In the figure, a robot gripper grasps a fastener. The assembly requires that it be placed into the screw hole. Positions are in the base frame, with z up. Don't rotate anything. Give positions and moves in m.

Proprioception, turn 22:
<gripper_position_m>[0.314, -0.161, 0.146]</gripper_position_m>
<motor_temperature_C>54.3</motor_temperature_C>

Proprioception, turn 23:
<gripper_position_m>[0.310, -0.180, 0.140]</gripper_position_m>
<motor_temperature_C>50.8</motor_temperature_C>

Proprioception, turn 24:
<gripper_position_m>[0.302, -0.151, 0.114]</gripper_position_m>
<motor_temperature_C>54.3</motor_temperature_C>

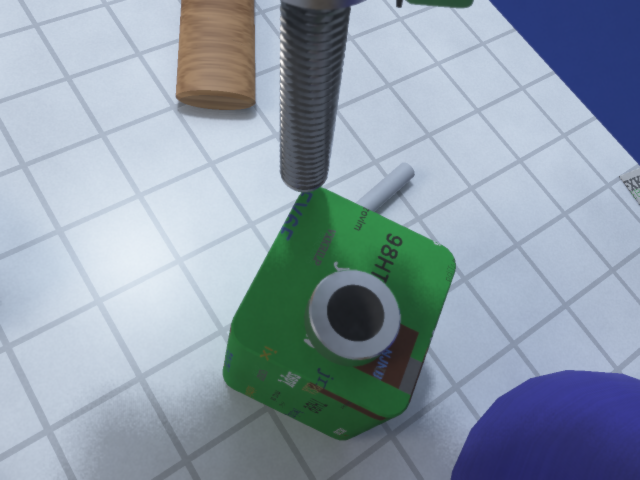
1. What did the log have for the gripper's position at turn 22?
[0.314, -0.161, 0.146]
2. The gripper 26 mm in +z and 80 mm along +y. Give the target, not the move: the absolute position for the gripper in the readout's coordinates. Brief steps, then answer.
Now at [0.302, -0.151, 0.114]
Move by [0.000, 0.080, 0.026]
x: 0.302 + 0.000 = 0.302
y: -0.151 + 0.080 = -0.071
z: 0.114 + 0.026 = 0.140
So: [0.302, -0.071, 0.140]
